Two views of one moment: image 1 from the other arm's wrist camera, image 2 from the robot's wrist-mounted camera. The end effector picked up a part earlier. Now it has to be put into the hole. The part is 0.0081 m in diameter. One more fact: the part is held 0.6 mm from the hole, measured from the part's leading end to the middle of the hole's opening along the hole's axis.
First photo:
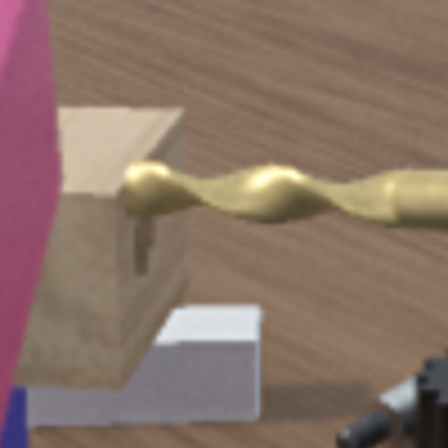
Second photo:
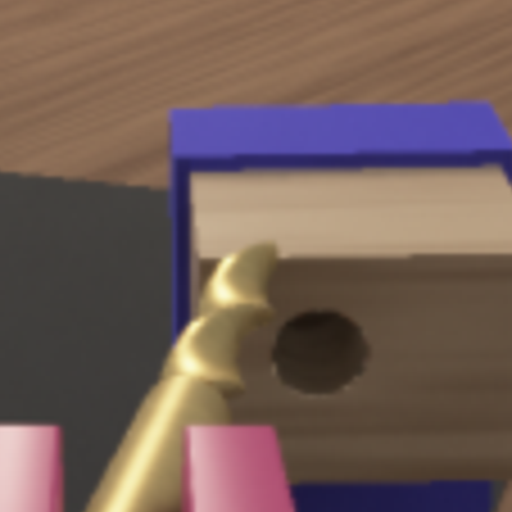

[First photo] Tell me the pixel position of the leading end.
[131, 188]
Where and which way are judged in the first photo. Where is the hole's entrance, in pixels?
[143, 242]
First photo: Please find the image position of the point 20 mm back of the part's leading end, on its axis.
[260, 193]
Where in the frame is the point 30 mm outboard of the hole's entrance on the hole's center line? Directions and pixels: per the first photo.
[347, 249]
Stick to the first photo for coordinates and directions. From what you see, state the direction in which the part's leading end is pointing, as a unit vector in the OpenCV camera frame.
[-0.94, 0.02, 0.35]
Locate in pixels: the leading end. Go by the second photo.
[255, 270]
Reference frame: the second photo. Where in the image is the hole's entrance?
[319, 354]
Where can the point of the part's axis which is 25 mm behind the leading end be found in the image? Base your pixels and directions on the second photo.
[217, 351]
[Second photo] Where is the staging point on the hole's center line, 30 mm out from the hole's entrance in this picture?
[349, 486]
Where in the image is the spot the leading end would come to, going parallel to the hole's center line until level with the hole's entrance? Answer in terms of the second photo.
[255, 268]
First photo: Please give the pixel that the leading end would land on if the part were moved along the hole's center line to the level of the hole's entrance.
[127, 188]
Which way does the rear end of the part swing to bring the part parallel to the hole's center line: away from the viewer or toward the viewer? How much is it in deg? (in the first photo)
away, 13°
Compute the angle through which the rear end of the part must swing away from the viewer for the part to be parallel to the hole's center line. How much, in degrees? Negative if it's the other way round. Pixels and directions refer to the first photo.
13
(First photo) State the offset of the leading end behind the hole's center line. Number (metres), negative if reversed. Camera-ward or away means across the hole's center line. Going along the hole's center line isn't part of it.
-0.0107
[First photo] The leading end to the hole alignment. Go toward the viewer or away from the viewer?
away
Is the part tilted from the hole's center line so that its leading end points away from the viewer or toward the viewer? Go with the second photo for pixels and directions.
away
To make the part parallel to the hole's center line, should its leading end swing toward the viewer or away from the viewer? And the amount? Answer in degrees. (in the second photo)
toward, 7°
